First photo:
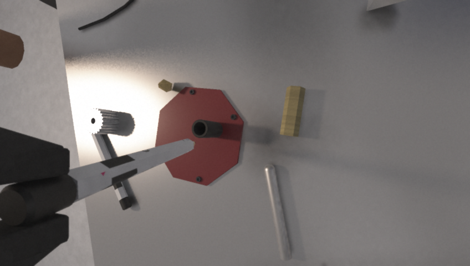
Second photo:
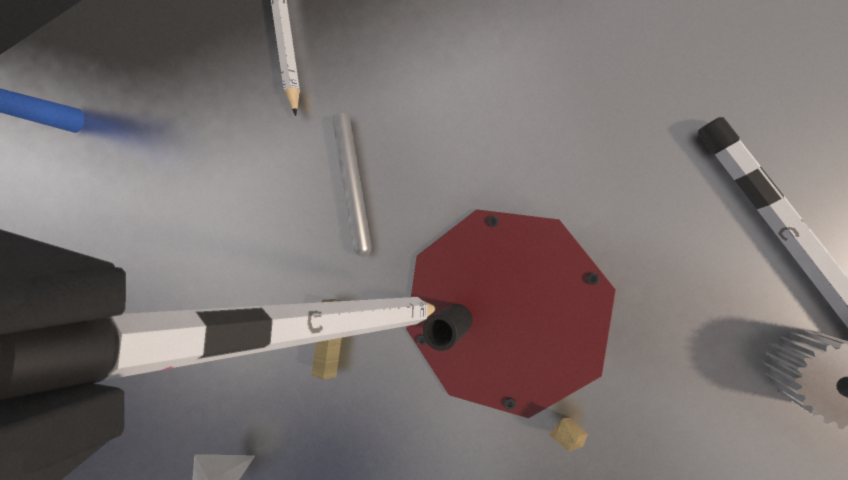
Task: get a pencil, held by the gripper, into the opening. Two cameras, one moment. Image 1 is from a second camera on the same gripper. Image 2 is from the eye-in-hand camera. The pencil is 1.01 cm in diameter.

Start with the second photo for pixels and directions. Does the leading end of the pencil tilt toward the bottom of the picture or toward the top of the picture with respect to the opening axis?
down

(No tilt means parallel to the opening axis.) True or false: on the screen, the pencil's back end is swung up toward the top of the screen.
True

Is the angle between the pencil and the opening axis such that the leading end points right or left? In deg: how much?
right, 11°

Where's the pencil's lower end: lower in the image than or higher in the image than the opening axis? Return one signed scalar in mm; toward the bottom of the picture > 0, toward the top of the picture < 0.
-11.6

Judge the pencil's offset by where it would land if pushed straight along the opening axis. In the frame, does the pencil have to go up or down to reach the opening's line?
It has to go down in the frame.
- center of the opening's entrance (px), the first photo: [199, 128]
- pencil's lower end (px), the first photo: [194, 142]
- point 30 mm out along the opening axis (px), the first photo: [178, 127]
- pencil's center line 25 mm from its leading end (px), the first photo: [182, 147]
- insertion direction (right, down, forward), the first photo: [0.32, 0.02, 0.95]
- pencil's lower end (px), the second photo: [435, 308]
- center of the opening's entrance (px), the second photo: [439, 332]
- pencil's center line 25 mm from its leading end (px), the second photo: [402, 312]
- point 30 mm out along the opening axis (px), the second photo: [415, 351]
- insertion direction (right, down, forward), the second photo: [0.32, 0.02, 0.95]
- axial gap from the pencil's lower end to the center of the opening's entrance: 6.9 mm
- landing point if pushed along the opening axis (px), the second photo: [440, 305]
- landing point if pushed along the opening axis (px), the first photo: [199, 142]

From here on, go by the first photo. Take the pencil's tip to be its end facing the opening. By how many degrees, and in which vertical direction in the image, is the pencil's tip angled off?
5° up

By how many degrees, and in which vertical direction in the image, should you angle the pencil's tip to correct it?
5° down
